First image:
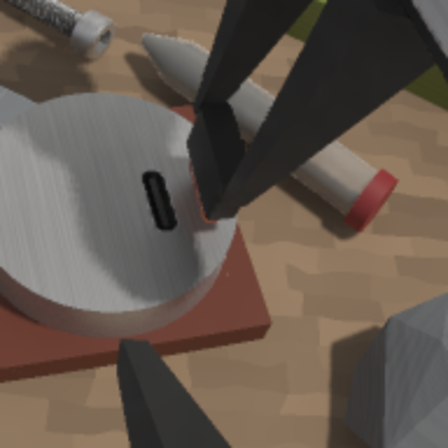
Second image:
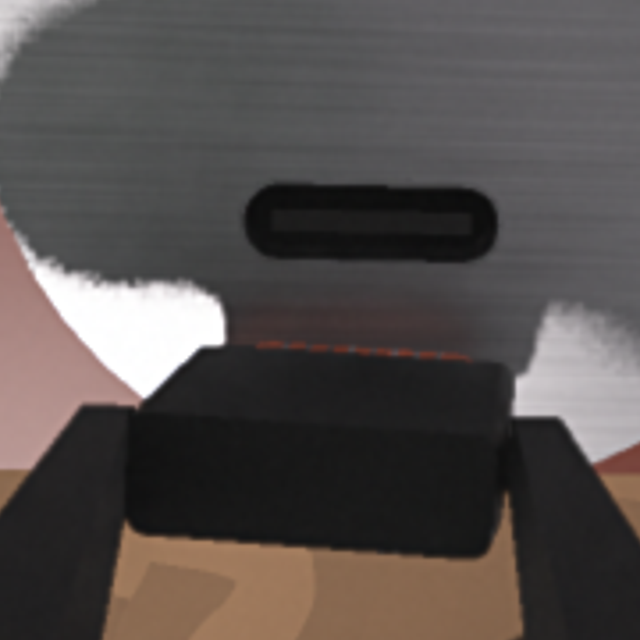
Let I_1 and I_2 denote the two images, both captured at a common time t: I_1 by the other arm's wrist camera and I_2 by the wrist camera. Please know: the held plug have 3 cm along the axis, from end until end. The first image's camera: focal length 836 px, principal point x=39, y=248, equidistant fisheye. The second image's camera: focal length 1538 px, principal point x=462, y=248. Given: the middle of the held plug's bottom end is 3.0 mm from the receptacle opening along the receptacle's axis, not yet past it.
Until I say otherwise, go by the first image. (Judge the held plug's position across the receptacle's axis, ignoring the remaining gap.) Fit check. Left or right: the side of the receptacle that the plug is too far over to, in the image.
Right
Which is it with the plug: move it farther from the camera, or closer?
Move it closer to the camera, 6.4 mm.
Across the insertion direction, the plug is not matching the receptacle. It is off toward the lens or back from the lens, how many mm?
Back from the lens, 6.4 mm.
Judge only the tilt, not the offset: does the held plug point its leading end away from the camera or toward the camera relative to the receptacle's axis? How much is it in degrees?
Away, 8°
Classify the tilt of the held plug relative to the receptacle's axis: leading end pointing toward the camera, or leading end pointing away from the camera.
Away
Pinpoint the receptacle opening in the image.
x=159, y=200
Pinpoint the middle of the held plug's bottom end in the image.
x=204, y=190
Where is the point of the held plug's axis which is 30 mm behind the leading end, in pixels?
x=227, y=144
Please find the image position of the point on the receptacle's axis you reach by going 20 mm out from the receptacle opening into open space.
x=168, y=162
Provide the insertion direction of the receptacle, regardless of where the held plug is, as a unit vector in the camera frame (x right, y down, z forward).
[-0.01, 0.52, 0.85]
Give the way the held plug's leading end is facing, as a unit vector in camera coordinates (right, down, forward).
[-0.04, 0.39, 0.92]
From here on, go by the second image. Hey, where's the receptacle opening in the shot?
x=371, y=223
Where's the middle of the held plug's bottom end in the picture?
x=363, y=382
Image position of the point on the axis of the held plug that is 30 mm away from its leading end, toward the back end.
x=308, y=485
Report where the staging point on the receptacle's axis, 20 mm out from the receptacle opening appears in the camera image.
x=376, y=262
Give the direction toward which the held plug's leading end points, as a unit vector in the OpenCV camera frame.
[0.07, -0.17, 0.98]
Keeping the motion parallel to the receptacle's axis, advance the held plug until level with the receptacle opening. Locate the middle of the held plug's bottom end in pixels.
x=362, y=374
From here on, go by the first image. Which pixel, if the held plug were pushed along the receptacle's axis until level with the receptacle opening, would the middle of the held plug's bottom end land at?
x=203, y=195
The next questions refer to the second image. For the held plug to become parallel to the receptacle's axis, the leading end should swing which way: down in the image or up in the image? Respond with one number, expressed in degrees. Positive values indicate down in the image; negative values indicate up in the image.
0
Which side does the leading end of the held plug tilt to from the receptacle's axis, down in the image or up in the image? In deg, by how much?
0°
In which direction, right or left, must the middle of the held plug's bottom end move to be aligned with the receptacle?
Right
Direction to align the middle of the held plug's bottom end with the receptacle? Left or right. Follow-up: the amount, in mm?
Right, 1.0 mm
